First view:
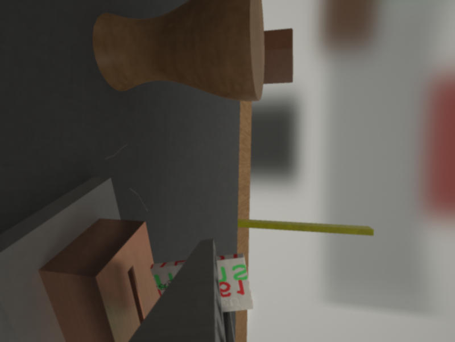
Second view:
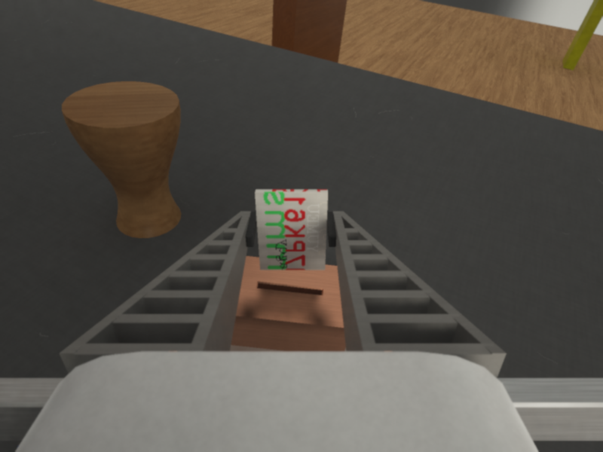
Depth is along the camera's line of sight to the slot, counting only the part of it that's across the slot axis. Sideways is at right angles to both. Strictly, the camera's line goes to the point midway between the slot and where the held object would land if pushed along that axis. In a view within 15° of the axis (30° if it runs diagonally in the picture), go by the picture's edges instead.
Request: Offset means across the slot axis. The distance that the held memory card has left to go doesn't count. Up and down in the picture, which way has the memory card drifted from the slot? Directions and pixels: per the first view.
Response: Up
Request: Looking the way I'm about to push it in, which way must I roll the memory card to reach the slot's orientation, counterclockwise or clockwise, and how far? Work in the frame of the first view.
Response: Clockwise, 4°.
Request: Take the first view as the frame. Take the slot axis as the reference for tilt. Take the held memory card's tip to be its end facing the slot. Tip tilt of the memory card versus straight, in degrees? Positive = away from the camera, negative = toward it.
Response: -3°
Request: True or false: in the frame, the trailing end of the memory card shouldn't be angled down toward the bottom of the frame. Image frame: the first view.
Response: False
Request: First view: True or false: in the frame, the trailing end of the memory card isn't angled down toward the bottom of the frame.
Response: True
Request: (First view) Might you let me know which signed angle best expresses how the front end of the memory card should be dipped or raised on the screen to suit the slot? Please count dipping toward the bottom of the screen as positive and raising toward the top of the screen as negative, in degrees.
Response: -12°
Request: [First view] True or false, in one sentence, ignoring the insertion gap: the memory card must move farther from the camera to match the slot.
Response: False, it must not move farther from the camera.
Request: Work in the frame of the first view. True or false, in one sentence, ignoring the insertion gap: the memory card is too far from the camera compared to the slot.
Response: True, it is too far from the camera.
